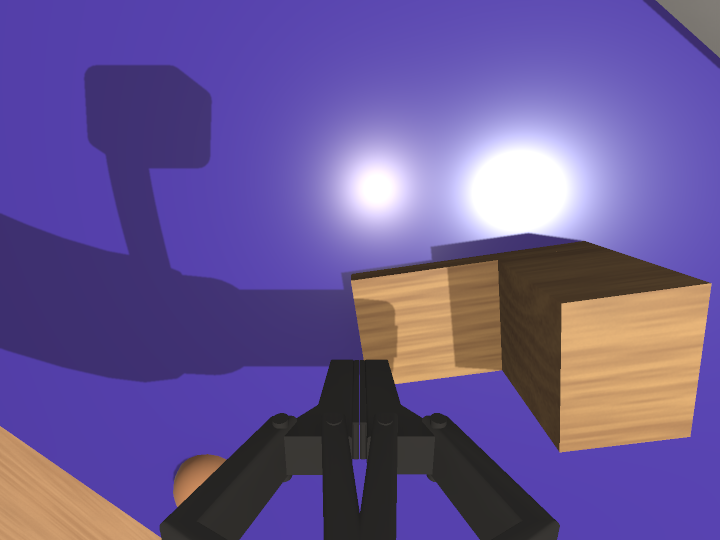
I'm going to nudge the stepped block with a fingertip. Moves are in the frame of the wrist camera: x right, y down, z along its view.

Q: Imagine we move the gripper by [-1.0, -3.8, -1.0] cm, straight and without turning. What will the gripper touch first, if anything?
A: Nothing

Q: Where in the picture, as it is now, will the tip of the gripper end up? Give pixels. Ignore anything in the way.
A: [332, 277]

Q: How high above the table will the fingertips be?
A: 2.8 cm

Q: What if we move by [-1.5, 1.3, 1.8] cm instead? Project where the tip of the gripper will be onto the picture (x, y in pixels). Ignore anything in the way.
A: [324, 391]
